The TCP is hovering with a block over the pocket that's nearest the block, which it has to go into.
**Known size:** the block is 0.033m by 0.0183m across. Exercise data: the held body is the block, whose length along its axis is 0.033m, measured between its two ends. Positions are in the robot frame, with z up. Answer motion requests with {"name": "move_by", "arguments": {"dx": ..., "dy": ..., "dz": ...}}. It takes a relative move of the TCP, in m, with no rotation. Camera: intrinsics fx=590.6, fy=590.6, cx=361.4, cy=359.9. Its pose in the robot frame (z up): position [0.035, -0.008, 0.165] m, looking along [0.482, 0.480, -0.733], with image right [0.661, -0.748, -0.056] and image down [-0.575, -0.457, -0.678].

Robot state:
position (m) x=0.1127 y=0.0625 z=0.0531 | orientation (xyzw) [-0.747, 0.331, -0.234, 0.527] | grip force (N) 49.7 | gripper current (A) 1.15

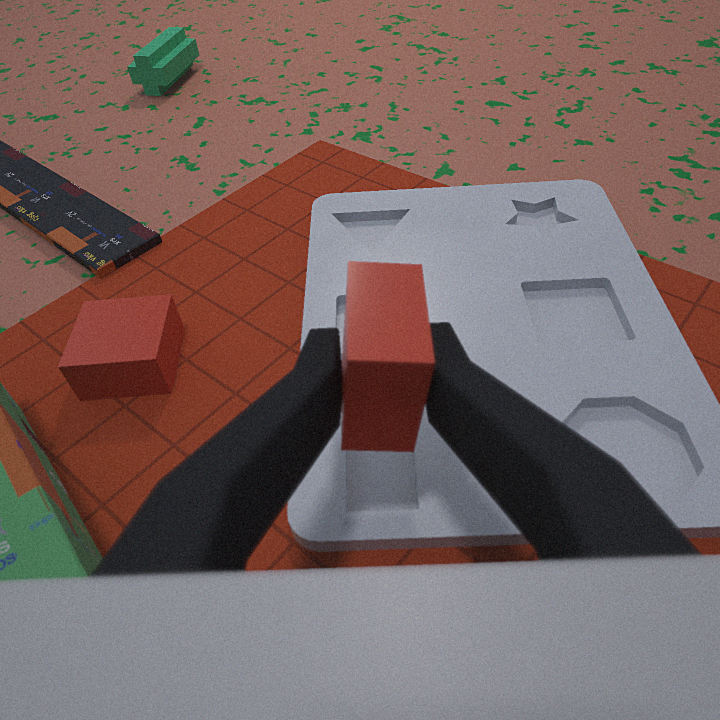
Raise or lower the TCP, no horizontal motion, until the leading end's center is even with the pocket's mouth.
{"name": "move_by", "arguments": {"dx": 0.0000, "dy": 0.0000, "dz": -0.0295}}
